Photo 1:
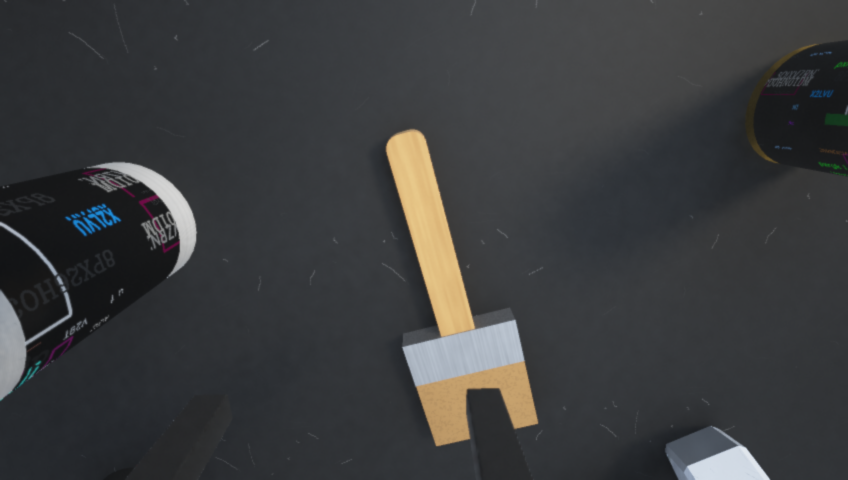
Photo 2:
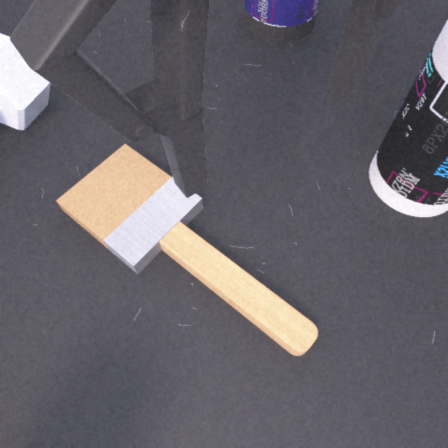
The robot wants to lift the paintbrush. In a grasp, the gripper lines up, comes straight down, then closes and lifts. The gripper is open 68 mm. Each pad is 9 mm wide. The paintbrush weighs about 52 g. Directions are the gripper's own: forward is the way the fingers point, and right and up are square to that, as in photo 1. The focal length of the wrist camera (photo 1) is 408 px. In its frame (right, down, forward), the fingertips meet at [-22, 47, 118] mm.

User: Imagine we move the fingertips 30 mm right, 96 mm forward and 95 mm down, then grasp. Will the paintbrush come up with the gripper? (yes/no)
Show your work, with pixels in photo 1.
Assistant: Open fingertips: [379, 417] and [495, 415]
Their height above the table: 5 mm
Way in: a finger hits the paintbrush at [498, 429].
Answer: no

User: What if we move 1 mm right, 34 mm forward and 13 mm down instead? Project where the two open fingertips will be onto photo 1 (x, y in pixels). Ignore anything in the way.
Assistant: [278, 370] and [458, 365]

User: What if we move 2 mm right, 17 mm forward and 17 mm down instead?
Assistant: [266, 412] and [465, 407]
